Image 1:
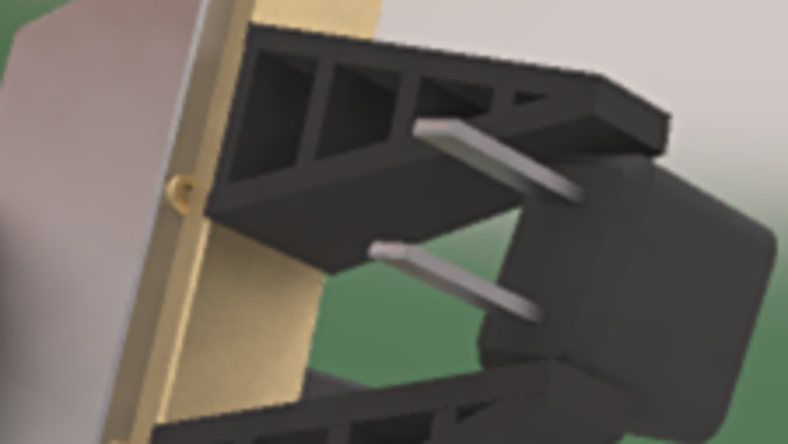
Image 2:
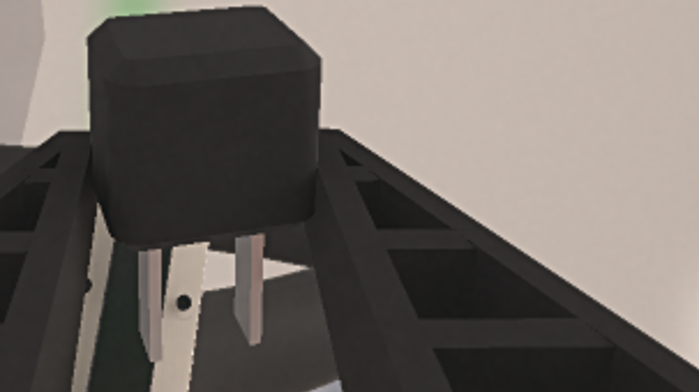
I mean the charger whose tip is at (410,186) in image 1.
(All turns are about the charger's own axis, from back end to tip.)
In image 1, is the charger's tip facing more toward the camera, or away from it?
toward
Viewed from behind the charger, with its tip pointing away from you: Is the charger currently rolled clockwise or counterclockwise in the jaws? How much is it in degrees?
14 degrees counterclockwise
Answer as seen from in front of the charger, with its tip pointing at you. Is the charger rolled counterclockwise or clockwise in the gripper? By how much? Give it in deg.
14 degrees clockwise
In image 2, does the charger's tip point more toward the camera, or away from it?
away
